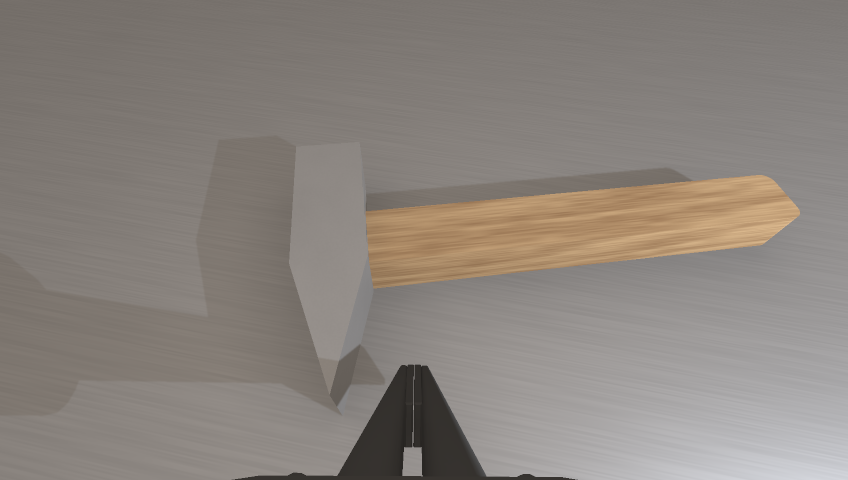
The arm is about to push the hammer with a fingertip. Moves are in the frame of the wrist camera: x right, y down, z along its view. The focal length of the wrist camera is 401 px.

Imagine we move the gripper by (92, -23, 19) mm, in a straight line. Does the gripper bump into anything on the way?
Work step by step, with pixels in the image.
Path of the gripper's tip: (413, 381) to (635, 309)
Height above the table: 13 mm to 13 mm
Nothing is in the way.
Answer: No.

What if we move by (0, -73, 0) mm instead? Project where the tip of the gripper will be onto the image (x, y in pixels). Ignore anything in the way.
(413, 184)

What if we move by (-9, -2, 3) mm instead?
(389, 373)
